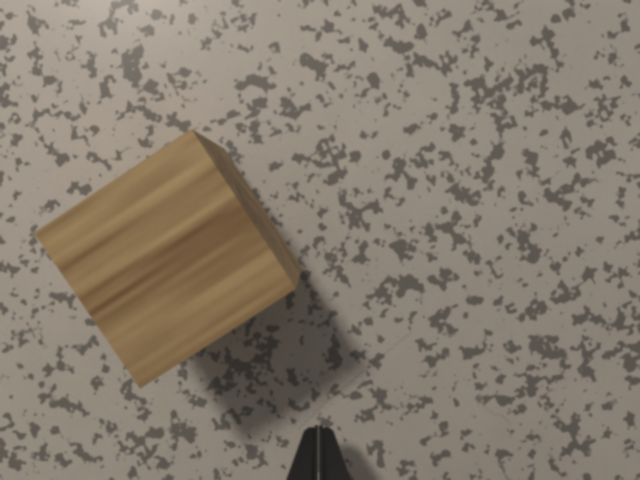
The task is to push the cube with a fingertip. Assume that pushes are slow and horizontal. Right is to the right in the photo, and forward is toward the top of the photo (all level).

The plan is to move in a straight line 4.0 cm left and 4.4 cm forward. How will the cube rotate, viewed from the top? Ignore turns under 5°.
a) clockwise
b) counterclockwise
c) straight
a
